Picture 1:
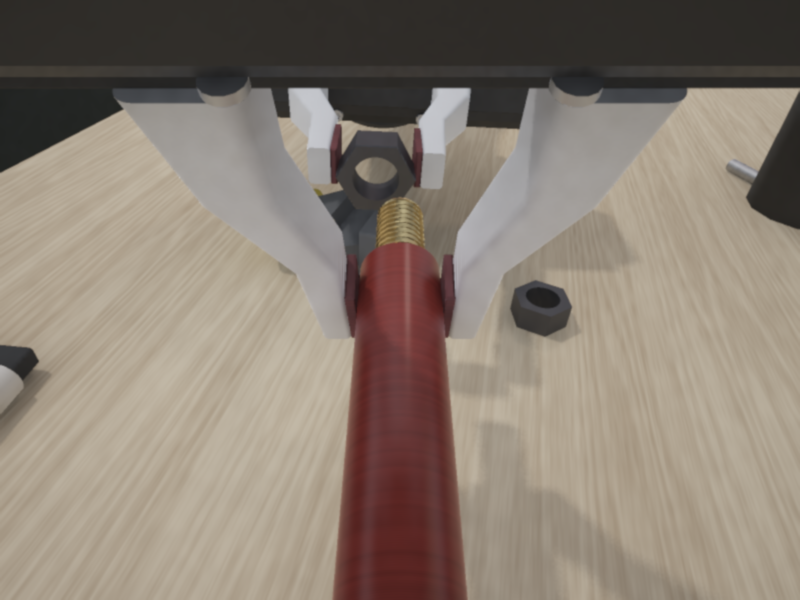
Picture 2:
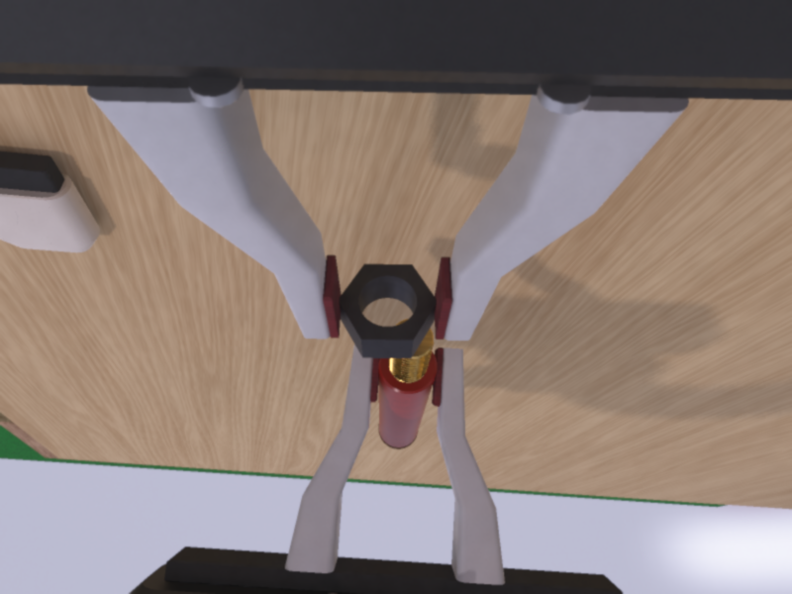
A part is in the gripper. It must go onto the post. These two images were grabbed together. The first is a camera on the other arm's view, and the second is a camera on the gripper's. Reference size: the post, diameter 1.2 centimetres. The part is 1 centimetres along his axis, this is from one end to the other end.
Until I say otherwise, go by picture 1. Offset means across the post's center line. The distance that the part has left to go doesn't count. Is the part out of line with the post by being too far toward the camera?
Yes
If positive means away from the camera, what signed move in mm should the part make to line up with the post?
+1.9 mm
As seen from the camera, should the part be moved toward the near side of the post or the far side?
far
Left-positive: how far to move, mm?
-6.7 mm
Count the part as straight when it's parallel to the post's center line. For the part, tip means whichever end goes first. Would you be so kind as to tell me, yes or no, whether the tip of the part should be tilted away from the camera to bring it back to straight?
Yes
